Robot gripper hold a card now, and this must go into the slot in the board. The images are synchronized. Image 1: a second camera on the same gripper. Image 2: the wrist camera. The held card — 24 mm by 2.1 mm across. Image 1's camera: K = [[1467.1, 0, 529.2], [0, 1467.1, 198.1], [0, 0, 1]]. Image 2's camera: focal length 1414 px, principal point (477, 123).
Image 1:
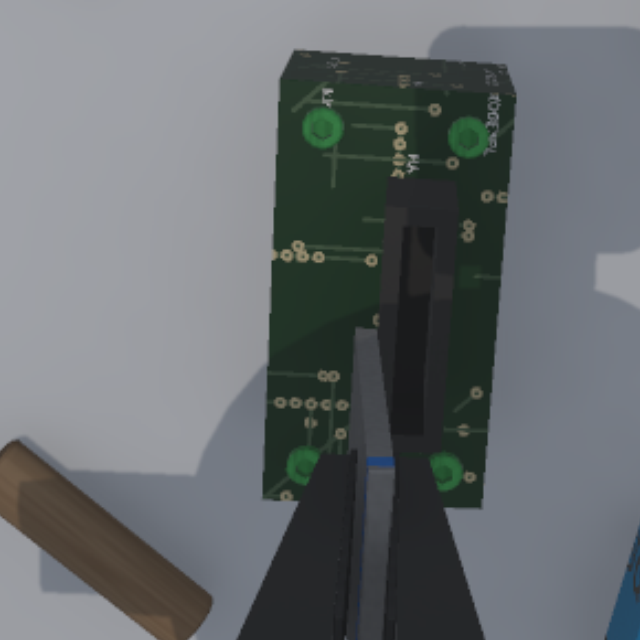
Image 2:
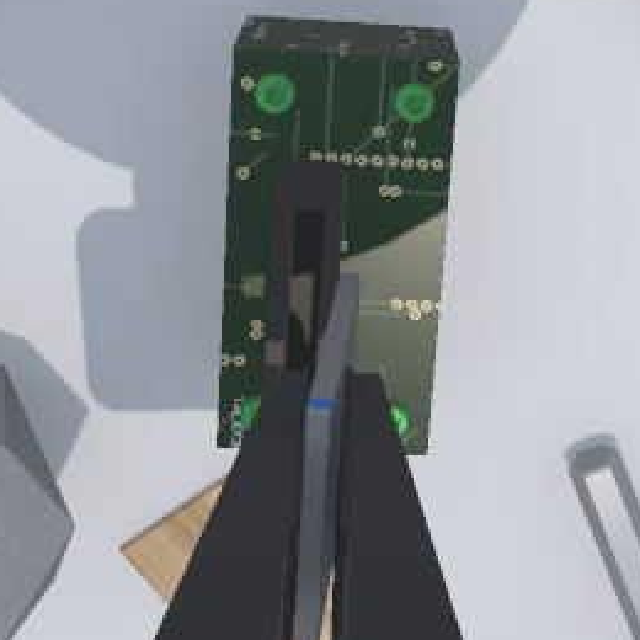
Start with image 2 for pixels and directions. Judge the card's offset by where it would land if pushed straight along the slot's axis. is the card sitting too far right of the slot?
yes
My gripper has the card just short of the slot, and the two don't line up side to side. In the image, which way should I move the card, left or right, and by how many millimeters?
Left, 5.3 mm
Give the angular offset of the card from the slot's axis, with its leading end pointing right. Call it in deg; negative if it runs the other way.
+4.1
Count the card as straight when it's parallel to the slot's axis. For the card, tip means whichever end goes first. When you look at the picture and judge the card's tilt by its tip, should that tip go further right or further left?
The tip should go further left.
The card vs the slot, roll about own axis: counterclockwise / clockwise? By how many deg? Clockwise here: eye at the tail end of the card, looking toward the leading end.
0.0°
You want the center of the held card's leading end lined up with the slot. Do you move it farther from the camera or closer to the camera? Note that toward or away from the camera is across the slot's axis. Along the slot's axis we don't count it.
farther
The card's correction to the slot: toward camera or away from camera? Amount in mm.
Away from camera, 2.8 mm.
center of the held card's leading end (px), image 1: (359, 439)
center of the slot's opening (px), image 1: (413, 333)
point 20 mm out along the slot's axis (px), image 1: (413, 400)
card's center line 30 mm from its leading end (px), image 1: (371, 594)
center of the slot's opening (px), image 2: (302, 310)
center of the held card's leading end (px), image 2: (344, 378)
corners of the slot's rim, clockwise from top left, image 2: (291, 208), (325, 210), (313, 408), (280, 406)
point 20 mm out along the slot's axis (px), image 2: (294, 382)
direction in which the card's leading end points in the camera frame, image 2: [0.00, -0.25, 0.97]
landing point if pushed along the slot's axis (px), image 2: (347, 292)
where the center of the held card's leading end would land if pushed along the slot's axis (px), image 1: (366, 352)
